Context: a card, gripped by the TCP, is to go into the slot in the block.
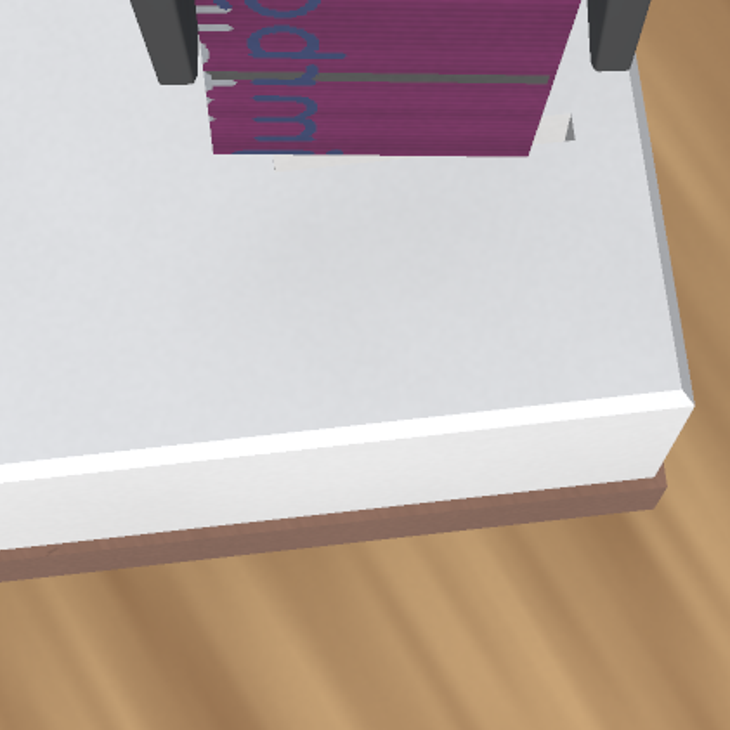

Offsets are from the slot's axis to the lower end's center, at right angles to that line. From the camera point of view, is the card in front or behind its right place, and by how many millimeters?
In front, 4 mm
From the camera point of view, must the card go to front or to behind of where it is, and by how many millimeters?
To behind, 4 mm
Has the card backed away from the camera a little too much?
No
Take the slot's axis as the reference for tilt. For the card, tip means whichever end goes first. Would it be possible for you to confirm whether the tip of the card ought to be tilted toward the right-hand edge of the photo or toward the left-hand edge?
It ought to be tilted toward the right-hand edge.
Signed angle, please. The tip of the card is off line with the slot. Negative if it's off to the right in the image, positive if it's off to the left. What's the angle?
3°
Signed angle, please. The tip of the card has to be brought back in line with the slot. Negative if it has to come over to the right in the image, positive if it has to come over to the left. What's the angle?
-3°
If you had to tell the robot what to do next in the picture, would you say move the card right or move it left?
I'd say move it right.
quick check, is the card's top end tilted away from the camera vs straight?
no
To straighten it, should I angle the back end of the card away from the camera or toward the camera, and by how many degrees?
Away from the camera, 5 degrees
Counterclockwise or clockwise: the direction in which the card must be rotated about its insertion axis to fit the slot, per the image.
counterclockwise
